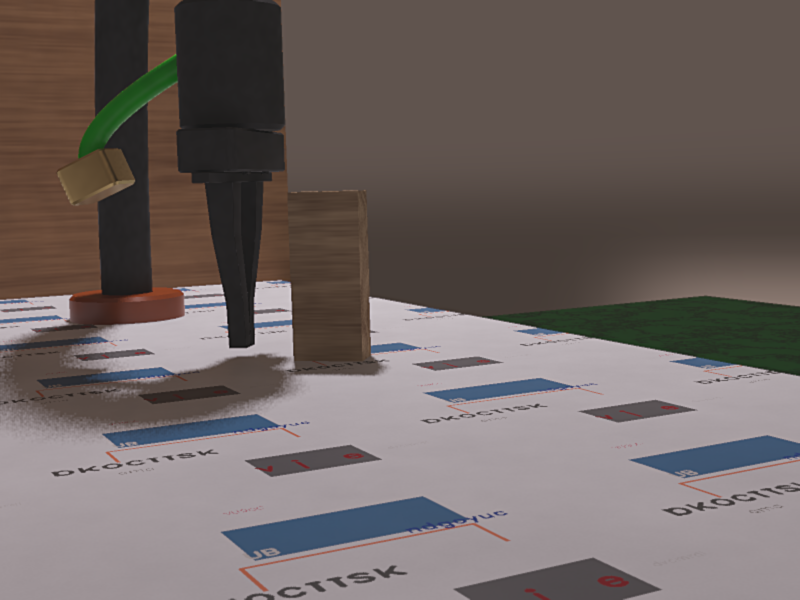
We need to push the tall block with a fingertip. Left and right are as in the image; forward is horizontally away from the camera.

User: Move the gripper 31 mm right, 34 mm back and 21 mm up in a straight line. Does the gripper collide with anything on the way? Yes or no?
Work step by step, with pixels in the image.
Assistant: Path of the gripper's tip: (242, 346) to (286, 318)
Height above the table: 7 mm to 27 mm
After 39 mm, a finger hits the tall block at (295, 192).
Answer: Yes
